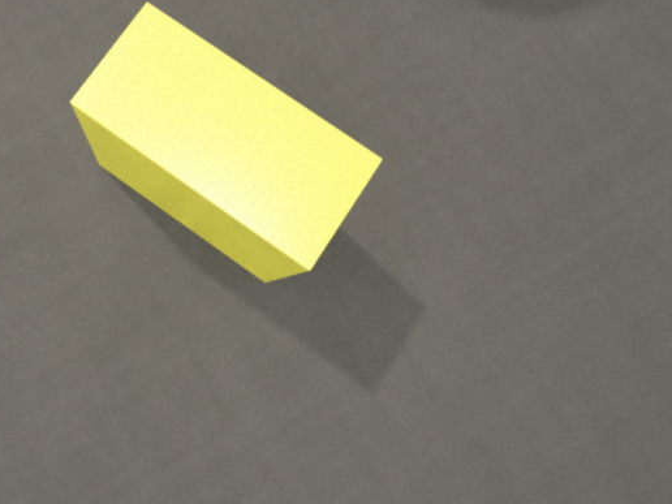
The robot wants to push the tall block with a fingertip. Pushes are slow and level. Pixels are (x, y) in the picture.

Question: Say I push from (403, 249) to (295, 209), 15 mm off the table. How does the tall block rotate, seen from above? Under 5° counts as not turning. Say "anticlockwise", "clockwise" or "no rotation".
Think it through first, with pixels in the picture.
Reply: In the picture, it goes mostly left.
The center of mass is at (214, 162). Projected to the push's height, it's at (210, 175).
The push's line passes through the center of mass.
Pushing left, through the center of mass, slides it with almost no turn.
Answer: no rotation
